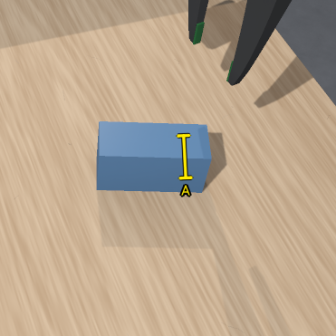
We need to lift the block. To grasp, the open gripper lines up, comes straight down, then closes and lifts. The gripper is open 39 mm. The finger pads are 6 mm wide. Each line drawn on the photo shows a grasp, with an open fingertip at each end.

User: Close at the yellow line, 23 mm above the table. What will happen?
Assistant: It's held firmly, and lifts cleanly.
